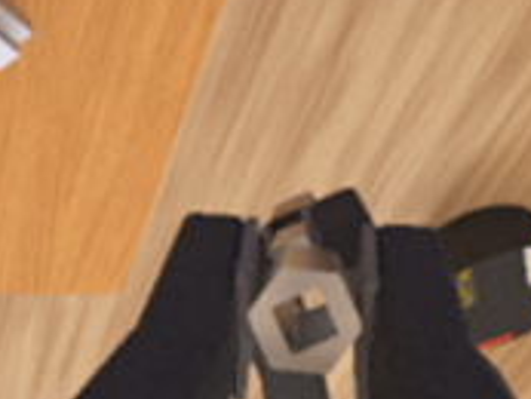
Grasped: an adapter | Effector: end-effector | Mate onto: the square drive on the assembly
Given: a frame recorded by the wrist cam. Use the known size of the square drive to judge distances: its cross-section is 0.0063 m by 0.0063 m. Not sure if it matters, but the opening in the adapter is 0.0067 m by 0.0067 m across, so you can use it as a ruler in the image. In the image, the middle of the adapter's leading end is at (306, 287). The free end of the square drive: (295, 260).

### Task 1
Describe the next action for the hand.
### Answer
Shift the adapter 2 mm to the left and 4 mm toward the top of the picture. Then guide it straight on.
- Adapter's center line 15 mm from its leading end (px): (305, 303)
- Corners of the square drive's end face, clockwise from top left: (269, 250), (305, 234), (321, 270), (285, 286)
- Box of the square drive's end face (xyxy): [269, 234, 321, 286]
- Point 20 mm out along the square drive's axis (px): (292, 279)
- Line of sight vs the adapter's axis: 9 degrees
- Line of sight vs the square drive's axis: 8 degrees
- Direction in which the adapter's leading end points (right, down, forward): [0.04, -0.01, 1.00]
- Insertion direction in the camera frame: [0.04, -0.02, 1.00]
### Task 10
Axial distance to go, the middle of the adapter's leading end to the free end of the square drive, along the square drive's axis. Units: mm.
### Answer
Hard to tell from nearly end-on: probably 0 to 9 mm. A side view would settle it.
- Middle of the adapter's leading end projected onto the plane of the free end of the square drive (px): (306, 284)
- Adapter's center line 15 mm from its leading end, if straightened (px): (306, 304)
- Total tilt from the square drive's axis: 0 degrees
